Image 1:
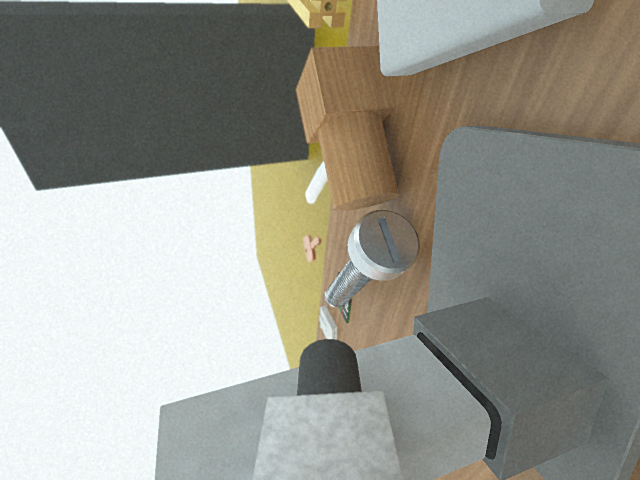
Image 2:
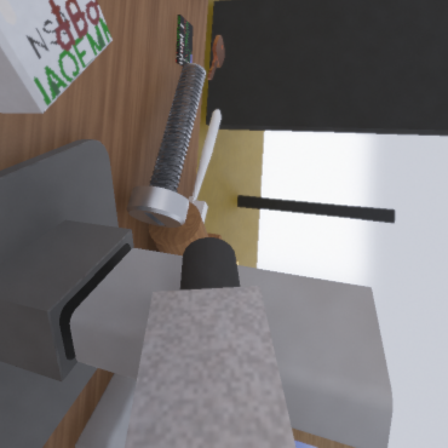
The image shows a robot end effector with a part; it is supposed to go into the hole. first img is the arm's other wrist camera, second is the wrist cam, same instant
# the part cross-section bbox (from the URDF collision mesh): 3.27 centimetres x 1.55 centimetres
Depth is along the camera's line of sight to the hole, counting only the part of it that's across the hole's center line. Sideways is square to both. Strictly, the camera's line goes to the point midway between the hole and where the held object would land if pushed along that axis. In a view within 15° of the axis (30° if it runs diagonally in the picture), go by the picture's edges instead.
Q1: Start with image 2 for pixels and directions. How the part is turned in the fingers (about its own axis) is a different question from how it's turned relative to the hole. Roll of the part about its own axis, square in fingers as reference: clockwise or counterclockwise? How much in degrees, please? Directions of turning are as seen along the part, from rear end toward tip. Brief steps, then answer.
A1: Across its tip, its midline runs from (73, 342) to (138, 264)
Square in the fingers, that would run from (73, 346) to (137, 262)
So it's rolled about 4° clockwise
Answer: 4 deg clockwise
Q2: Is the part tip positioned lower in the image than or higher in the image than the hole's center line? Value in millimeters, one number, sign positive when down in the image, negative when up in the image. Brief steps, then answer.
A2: Tip at (110, 298), hole at (102, 294)
Gap along the axis ≈ 2.6 mm
Pushed straight in, it lands at (103, 296)
Its miss has a component of 1.6 px down in the image
Scale that way ≈ 3.8 px/mm
Offset = 1.6 / 3.8 = 0.4 mm
Answer: 0.4
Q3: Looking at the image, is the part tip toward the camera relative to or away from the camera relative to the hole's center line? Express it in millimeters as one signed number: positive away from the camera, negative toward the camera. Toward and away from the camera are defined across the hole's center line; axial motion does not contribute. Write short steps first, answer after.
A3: Image 2: tip at (110, 298), hole at (102, 294)
Image 1: tip at (443, 390), hole at (450, 388)
Let g be the gap along the axis, d the offset away from image 2's camera, and s the offset downward in image 2
s ≈ 0.4 mm
In image 2 it looks 2.4 mm out along the axis: 0.86 g + 0.52 d = 2.4
In image 1 it looks -0.3 mm across the axis (down is positive): -0.99 d + 0.12 s = -0.3
Solving: g = 2.6 mm, d = 0.4 mm
Answer: 0.4
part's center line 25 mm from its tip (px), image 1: (357, 419)
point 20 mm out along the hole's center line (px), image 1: (384, 411)
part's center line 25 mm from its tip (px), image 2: (190, 316)
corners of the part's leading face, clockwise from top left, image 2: (135, 244), (140, 284), (77, 367), (68, 317)
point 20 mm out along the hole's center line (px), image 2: (164, 308)
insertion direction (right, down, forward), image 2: [-0.94, -0.04, 0.33]
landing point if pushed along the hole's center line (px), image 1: (451, 387)
